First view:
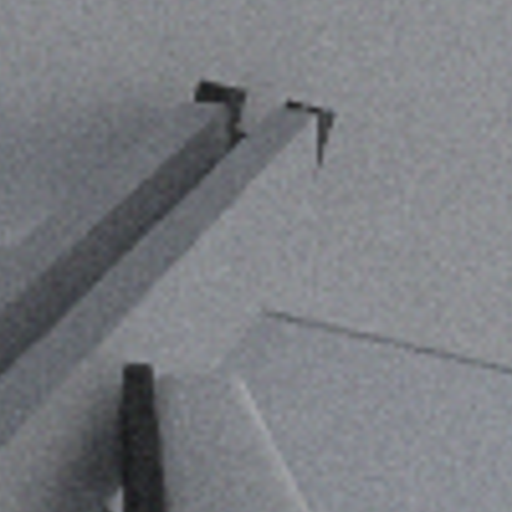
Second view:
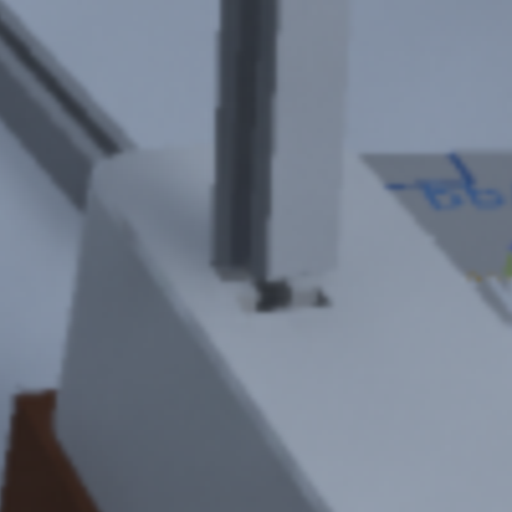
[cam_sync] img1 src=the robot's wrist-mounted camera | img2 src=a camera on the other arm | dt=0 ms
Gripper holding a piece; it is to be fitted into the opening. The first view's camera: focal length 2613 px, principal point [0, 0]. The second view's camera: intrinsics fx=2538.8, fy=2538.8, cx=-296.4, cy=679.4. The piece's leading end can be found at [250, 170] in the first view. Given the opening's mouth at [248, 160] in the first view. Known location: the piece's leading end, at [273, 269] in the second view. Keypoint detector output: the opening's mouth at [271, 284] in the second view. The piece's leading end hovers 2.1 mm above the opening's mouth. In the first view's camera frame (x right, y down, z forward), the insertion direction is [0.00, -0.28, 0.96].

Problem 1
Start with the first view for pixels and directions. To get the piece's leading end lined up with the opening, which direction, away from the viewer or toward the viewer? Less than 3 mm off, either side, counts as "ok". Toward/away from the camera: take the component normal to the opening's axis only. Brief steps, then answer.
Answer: The first view: leading end at [250, 170], opening at [248, 160]
The second view: leading end at [273, 269], opening at [271, 284]
Let g be the gap along the axis, d the offset away from the first view's camera, and s the offset to the right in the first view
s ≈ 0.0 mm
In the first view it looks 0.8 mm out along the axis: 0.35 g + 0.94 d = 0.8
In the second view it looks 1.8 mm out along the axis: 0.87 g - 0.43 d - 0.26 s = 1.8
Solving: g = 2.1 mm, d = 0.1 mm
=> ok
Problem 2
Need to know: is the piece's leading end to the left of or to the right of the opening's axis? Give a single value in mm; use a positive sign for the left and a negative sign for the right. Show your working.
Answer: Leading end at [250, 170], opening at [248, 160]
Gap along the axis ≈ 2.1 mm
Pushed straight in, it lands at [248, 161]
Its miss has a component of 0.4 px to the left
Scale that way ≈ 13.3 px/mm
Offset = 0.4 / 13.3 = 0.0 mm
=> 0.0
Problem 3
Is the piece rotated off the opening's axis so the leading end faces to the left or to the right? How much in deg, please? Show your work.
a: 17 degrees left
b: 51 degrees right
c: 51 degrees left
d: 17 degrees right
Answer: Leading end at [250, 170]
50 mm back along its center line: [45, 383]
If it were straight, that would be at [332, 473]
The difference has a component of 253.6 px to the left
At about 17.66 px/mm, that's 253.6 / 17.66 = 14.4 mm
Its tail end leans asin(14.4 / 50) = 17° that way, so its leading end points to the right
=> d
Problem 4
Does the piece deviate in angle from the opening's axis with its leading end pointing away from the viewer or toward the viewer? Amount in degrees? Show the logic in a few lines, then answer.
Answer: Leading end at [250, 170]
50 mm back along its center line: [45, 383]
If it were straight, that would be at [332, 473]
The difference has a component of 136.4 px toward the viewer
At about 16.19 px/mm, that's 136.4 / 16.19 = 8.4 mm
Its tail end leans asin(8.4 / 50) = 10° that way, so its leading end points away from the viewer
=> Away, 10 degrees
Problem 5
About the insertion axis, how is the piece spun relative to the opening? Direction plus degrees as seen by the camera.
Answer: CCW 14°
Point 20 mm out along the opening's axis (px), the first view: [275, 259]
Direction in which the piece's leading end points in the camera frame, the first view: [0.32, -0.18, 0.93]
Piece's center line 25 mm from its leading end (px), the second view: [283, 45]
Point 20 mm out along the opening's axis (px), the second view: [304, 127]
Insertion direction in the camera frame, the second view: [-0.04, 0.76, 0.65]
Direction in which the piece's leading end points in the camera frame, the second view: [0.04, 0.93, 0.36]
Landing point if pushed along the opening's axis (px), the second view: [270, 285]
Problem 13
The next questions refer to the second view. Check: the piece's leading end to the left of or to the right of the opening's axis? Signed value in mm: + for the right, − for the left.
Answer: -0.1
